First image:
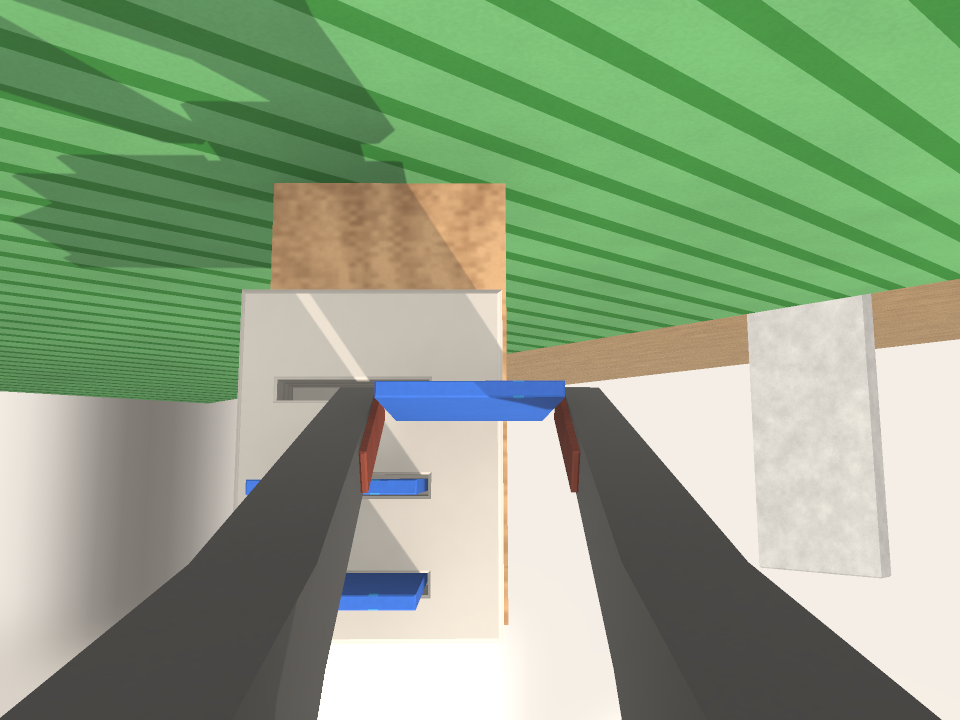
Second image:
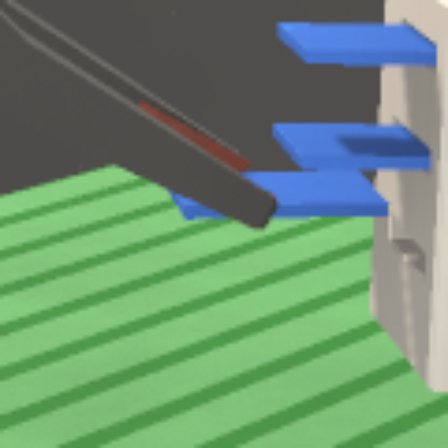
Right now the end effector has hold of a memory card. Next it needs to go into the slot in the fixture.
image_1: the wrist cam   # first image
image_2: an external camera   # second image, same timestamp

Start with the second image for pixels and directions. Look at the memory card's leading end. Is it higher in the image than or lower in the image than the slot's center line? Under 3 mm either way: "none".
higher
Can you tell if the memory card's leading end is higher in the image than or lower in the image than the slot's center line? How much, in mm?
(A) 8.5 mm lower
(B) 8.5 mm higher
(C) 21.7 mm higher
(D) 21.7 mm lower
B
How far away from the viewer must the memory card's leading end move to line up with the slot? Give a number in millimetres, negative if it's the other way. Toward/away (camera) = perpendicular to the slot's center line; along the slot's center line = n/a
-17.9
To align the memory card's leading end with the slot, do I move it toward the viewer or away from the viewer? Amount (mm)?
toward, 17.9 mm
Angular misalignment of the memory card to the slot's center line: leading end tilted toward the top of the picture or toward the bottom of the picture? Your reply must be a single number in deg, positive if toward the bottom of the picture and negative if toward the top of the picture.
-1.4
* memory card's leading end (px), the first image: (469, 414)
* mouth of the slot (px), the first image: (352, 389)
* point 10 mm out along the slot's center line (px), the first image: (343, 382)
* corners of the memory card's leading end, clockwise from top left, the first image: (396, 408), (542, 408), (542, 420), (396, 421)
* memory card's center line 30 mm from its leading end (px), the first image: (469, 390)
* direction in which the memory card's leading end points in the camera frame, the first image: [-0.01, 0.17, 0.99]
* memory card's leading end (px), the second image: (373, 192)
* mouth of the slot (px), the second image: (406, 247)
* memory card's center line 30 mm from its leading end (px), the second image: (186, 195)
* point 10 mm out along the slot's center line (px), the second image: (341, 247)
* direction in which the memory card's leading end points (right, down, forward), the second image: [1.00, -0.01, 0.08]
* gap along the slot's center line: 1.3 mm
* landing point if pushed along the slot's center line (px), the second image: (381, 192)
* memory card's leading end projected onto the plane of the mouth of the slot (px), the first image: (469, 415)
